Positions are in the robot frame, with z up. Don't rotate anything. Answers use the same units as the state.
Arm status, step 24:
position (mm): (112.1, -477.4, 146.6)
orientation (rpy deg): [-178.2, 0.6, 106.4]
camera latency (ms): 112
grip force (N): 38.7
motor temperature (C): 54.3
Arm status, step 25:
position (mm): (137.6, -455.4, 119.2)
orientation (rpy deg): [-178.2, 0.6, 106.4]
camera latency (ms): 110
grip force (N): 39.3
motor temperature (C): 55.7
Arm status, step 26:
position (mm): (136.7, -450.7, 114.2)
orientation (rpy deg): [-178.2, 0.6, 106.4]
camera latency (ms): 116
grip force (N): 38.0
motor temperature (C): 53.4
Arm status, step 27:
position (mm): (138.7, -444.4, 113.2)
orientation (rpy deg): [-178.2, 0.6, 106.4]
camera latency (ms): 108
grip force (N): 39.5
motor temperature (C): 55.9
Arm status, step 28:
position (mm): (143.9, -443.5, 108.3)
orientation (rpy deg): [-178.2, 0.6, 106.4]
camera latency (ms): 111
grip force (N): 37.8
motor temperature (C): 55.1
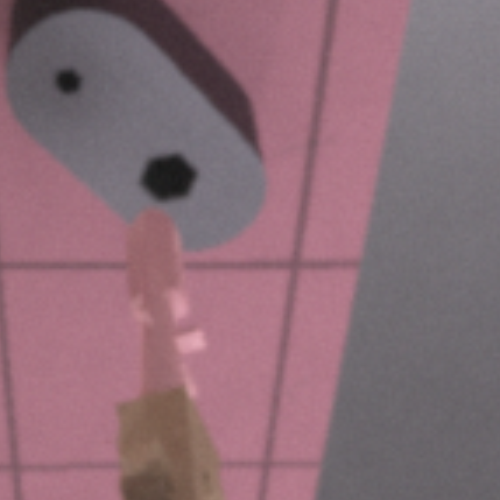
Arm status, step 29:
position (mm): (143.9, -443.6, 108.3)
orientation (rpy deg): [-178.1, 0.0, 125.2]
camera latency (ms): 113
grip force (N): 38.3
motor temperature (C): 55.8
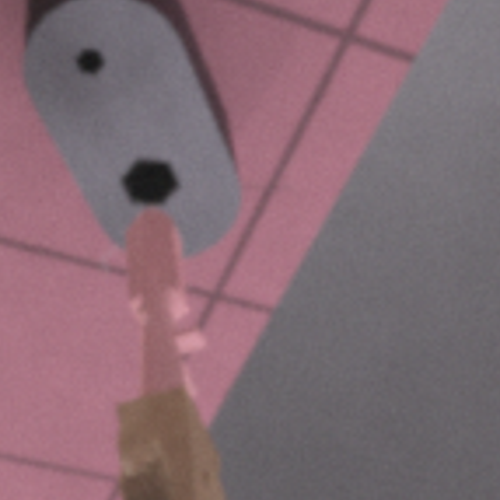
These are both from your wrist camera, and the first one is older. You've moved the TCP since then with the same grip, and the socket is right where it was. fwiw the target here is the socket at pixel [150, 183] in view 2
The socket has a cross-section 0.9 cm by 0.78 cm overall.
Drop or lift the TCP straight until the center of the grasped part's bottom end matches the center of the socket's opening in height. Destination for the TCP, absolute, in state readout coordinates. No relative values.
(143.9, -443.6, 87.4)
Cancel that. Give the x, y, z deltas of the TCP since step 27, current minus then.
(5.2, 0.8, -4.9)
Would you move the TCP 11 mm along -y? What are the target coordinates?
(143.9, -454.6, 108.3)
